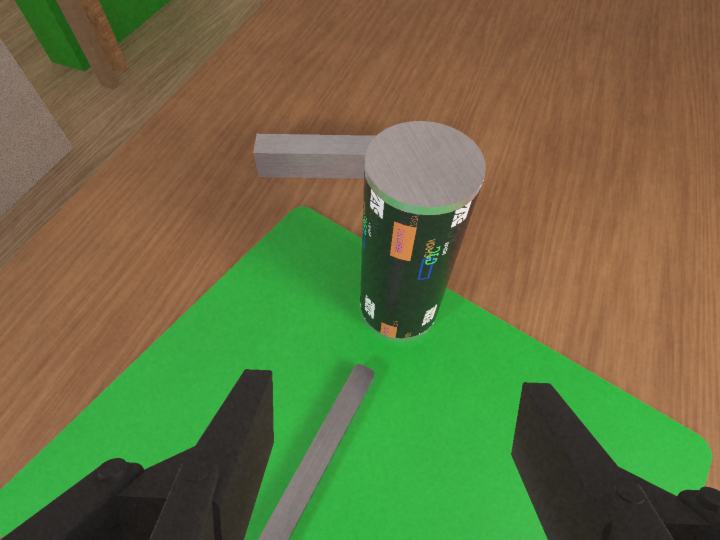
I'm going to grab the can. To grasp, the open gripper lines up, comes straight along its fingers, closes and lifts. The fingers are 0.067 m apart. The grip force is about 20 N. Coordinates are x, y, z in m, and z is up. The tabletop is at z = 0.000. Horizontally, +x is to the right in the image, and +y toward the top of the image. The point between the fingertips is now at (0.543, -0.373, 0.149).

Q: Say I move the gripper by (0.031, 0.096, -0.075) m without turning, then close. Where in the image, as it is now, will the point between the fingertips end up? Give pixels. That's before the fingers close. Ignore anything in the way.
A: (435, 269)

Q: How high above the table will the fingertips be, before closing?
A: 0.075 m

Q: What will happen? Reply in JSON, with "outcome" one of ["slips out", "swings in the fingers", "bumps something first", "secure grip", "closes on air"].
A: {"outcome": "bumps something first"}

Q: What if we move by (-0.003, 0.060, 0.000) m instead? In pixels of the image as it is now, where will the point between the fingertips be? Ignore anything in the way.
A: (378, 238)

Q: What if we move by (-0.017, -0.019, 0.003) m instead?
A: (331, 490)
